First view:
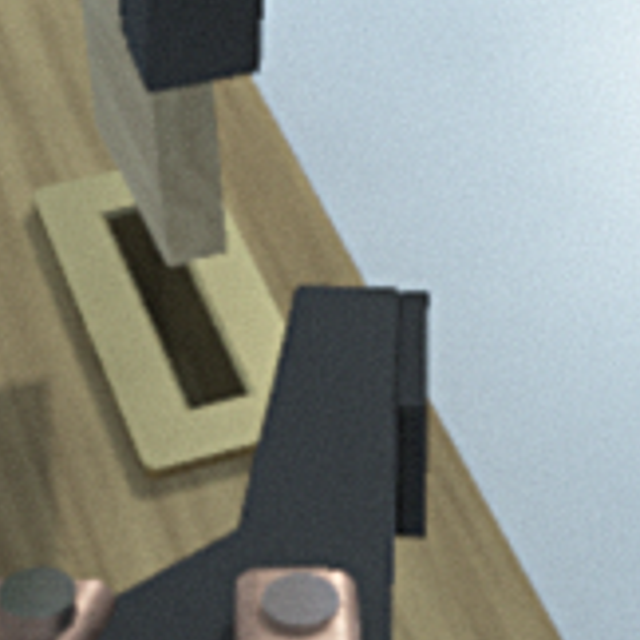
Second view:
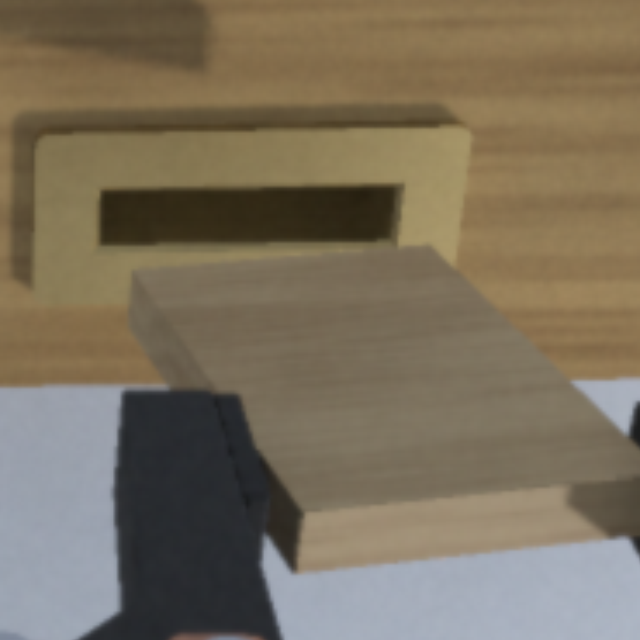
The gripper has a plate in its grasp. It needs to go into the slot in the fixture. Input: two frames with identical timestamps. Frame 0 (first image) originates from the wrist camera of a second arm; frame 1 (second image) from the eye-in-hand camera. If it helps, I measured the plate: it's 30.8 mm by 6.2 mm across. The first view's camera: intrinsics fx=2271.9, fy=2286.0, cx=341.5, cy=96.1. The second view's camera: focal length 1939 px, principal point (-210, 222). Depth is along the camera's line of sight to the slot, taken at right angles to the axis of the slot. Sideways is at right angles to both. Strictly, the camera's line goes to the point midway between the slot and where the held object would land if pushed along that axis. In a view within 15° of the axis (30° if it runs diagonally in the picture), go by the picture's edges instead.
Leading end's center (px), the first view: (158, 187)
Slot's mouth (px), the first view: (174, 299)
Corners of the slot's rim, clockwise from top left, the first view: (104, 215), (160, 202), (249, 391), (189, 406)
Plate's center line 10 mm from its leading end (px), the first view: (150, 105)
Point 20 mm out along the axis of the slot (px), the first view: (172, 164)
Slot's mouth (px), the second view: (246, 218)
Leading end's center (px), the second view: (278, 283)
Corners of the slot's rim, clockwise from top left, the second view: (100, 193), (398, 188), (391, 243), (98, 248)
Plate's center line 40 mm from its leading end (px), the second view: (471, 513)
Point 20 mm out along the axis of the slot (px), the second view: (281, 311)
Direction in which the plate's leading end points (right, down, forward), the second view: [-0.17, -0.44, 0.88]
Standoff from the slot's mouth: 17.0 mm
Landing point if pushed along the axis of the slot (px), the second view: (249, 206)
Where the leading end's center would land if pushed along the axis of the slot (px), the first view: (161, 301)

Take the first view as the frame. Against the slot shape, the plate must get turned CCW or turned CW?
CCW

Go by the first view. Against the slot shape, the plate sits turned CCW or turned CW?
CW

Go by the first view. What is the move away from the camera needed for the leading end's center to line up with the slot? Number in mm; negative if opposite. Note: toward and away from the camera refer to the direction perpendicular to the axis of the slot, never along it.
0.3

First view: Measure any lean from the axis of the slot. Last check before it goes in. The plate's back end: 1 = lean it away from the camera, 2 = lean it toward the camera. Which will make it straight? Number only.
2

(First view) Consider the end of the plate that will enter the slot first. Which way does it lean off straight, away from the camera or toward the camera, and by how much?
Toward the camera, 11.2°

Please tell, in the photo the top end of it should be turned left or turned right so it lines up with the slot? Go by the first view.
right

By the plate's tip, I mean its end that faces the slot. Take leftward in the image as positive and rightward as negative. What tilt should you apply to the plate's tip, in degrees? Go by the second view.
-11.3°

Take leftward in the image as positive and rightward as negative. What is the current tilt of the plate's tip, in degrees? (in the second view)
11.3°
